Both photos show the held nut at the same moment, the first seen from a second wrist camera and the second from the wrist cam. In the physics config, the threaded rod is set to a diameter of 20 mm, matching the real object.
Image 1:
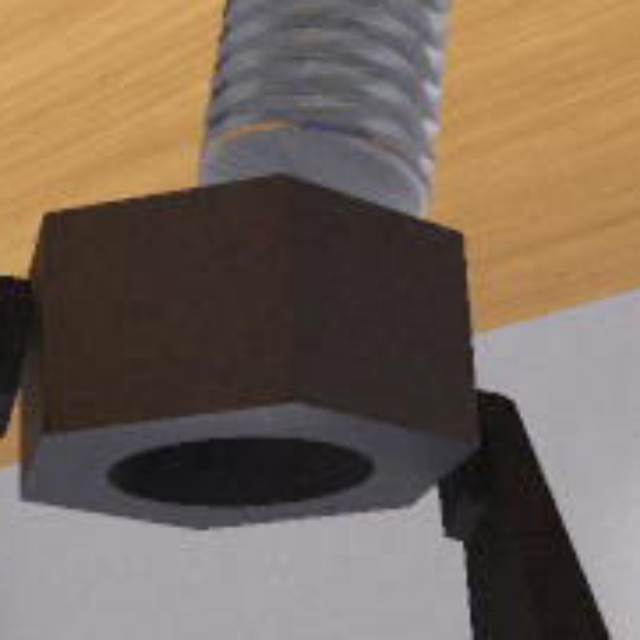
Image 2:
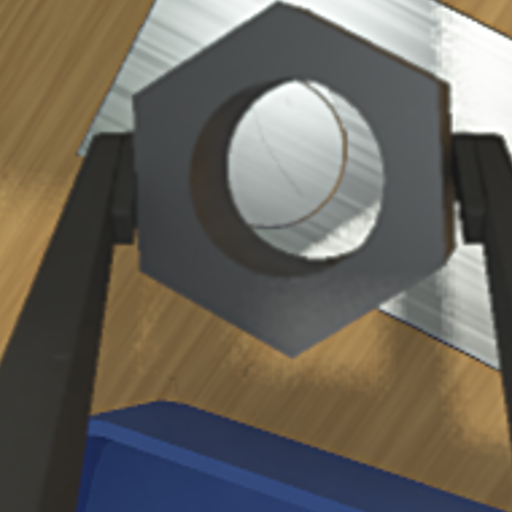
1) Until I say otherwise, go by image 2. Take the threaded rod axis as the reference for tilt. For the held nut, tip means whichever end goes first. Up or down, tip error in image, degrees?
Down 3.4°
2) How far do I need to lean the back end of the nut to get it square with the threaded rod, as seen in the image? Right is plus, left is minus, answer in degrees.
11.0°
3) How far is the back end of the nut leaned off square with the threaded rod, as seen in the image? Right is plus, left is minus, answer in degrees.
-11.0°
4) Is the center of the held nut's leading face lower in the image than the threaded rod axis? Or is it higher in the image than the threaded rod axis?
lower
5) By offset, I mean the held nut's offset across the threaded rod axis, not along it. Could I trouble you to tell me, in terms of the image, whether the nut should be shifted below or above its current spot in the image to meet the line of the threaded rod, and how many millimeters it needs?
Above, 1 mm
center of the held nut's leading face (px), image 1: (234, 265)
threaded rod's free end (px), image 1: (310, 195)
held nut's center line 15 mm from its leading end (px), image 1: (240, 448)
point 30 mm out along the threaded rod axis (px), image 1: (261, 541)
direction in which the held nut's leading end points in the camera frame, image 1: [-0.03, -0.93, 0.36]
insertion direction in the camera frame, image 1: [0.14, -0.88, 0.46]
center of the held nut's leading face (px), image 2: (314, 168)
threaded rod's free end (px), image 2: (268, 151)
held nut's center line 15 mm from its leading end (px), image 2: (288, 177)
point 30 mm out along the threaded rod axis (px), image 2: (261, 185)
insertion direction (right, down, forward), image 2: [0.00, -0.06, 1.00]
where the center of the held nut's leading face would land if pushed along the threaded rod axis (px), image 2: (313, 160)
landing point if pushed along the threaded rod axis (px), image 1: (248, 173)
